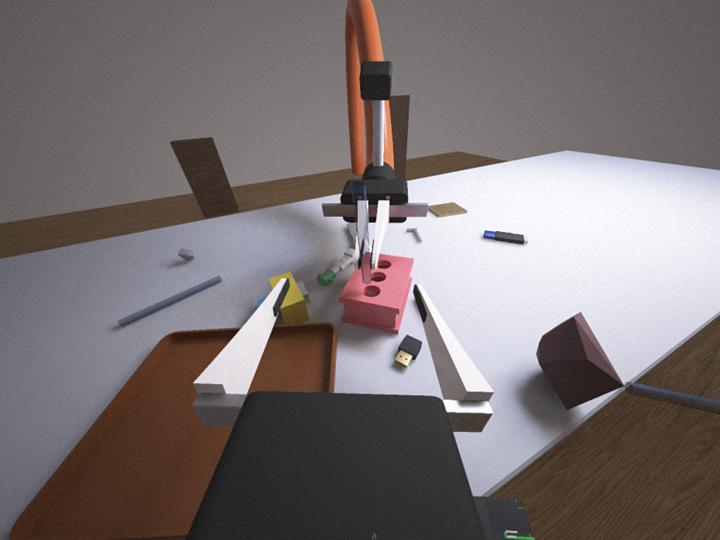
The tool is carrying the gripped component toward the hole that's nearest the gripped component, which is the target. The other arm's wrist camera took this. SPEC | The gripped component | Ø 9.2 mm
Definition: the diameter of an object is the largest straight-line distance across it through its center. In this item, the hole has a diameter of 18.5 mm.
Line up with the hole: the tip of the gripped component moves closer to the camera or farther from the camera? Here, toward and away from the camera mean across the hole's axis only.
Closer
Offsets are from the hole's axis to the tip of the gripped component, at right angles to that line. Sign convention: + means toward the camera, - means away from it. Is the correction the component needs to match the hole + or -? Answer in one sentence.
The correction is +.
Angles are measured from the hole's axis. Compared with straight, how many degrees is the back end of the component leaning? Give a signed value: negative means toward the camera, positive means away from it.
-15°
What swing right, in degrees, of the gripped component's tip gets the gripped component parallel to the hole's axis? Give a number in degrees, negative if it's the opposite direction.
-1
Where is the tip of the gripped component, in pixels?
[367, 280]
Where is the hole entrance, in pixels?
[371, 290]
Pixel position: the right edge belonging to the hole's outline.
[380, 290]
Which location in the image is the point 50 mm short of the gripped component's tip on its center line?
[364, 246]
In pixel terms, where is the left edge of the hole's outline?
[362, 291]
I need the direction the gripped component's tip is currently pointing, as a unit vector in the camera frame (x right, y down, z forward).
[0.07, 0.64, 0.77]
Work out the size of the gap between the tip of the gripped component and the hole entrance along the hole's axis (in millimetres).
10.8 mm
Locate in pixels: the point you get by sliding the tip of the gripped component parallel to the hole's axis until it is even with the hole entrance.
[367, 288]
